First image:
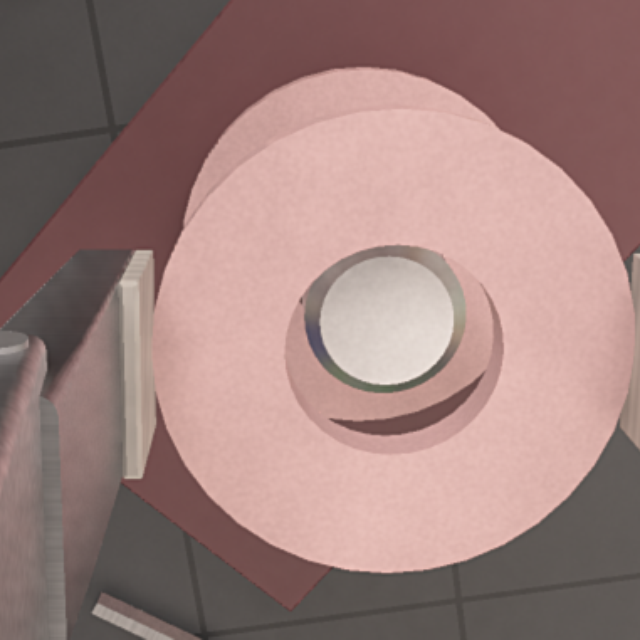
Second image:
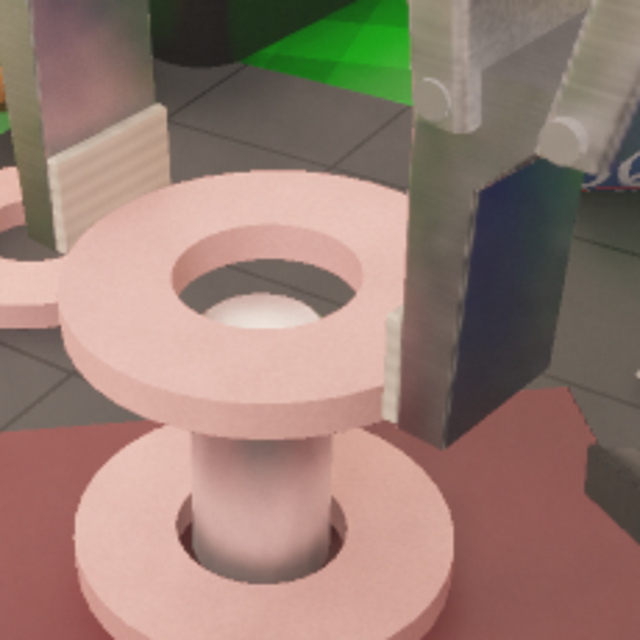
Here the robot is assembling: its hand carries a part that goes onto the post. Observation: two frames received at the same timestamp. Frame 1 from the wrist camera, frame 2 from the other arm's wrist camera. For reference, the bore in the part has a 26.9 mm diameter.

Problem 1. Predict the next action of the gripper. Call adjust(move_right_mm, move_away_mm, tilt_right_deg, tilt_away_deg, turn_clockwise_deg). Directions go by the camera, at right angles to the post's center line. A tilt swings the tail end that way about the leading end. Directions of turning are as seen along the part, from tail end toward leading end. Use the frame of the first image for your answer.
adjust(0.4, -1.3, -1, 1, 0)
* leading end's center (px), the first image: [388, 337]
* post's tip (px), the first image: [387, 321]
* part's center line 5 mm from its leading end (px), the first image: [393, 349]
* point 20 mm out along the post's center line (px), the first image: [405, 375]
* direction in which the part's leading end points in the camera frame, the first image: [-0.02, -0.21, 0.98]
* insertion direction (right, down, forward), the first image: [-0.02, -0.23, 0.97]
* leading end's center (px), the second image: [266, 309]
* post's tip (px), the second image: [260, 327]
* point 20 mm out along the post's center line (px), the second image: [260, 206]
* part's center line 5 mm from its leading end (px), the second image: [266, 280]
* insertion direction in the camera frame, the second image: [0.08, 0.83, 0.56]
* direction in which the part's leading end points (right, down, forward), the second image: [0.10, 0.82, 0.56]
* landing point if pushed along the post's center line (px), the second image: [266, 323]
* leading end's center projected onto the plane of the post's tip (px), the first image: [386, 331]
